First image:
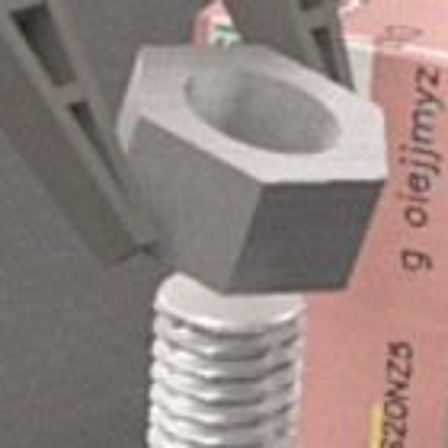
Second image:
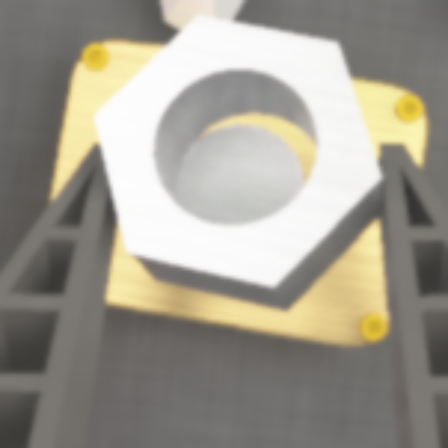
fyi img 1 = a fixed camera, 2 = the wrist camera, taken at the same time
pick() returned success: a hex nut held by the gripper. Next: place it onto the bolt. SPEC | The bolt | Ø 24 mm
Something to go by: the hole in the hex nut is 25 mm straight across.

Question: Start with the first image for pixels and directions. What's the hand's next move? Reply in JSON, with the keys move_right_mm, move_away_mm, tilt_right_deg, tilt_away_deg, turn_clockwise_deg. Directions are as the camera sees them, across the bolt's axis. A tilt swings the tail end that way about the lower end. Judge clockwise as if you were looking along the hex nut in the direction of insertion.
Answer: {"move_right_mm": 1.8, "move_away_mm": 2.0, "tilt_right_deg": -14, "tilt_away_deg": 6, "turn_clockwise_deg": 0}
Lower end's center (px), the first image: (223, 225)
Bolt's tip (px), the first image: (231, 293)
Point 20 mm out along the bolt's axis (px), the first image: (238, 173)
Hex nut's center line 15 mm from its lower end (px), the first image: (252, 142)
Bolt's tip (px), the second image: (238, 189)
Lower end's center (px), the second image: (251, 185)
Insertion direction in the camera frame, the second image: [0.00, 0.05, 1.00]
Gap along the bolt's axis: 12.0 mm
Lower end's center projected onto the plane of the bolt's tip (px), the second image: (253, 188)
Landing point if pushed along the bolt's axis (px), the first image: (219, 297)

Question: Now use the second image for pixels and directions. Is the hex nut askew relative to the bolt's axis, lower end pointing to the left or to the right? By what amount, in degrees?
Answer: 5 degrees right

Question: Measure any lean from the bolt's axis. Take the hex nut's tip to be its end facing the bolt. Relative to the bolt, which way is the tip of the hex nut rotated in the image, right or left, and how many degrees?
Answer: Right, 5 degrees
